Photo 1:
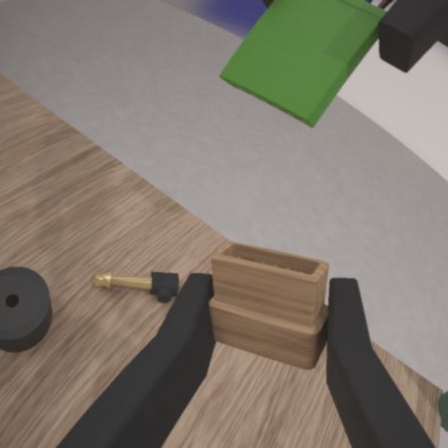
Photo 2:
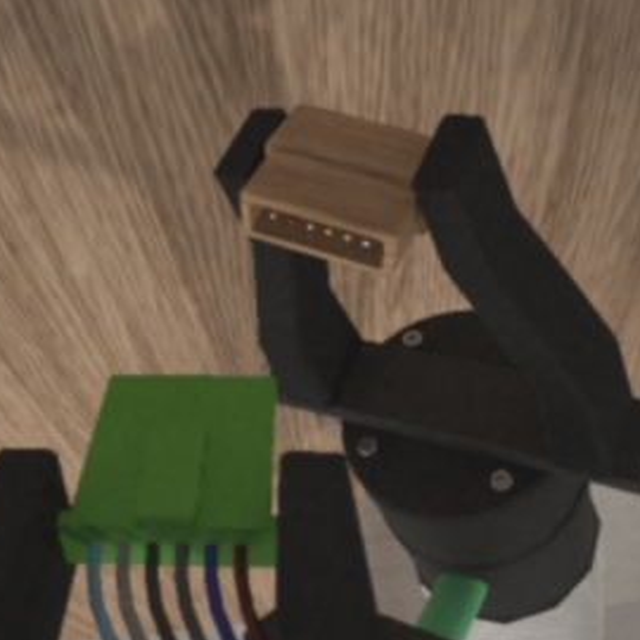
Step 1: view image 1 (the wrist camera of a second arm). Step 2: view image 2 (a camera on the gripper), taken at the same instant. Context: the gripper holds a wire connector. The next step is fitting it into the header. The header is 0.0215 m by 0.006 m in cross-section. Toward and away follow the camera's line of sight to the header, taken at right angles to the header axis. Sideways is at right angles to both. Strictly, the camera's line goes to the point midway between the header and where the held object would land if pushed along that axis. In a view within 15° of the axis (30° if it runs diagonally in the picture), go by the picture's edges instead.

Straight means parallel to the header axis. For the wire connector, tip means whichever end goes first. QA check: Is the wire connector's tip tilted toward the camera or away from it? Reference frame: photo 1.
The tip is tilted 7° toward the camera.
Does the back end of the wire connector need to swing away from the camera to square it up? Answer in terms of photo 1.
No
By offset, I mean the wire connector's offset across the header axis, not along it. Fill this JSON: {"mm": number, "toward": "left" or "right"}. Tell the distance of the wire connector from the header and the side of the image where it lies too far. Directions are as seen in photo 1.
{"mm": 2.1, "toward": "left"}
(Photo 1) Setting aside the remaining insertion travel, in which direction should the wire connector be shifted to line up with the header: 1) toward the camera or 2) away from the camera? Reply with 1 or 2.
1
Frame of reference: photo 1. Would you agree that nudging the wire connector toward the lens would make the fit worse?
No
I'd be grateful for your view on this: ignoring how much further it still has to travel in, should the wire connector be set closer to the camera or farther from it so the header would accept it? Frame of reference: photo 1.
closer
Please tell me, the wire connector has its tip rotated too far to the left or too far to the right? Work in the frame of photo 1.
Too far to the left.
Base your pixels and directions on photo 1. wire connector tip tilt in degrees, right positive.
-29
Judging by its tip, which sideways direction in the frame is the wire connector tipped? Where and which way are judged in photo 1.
Left
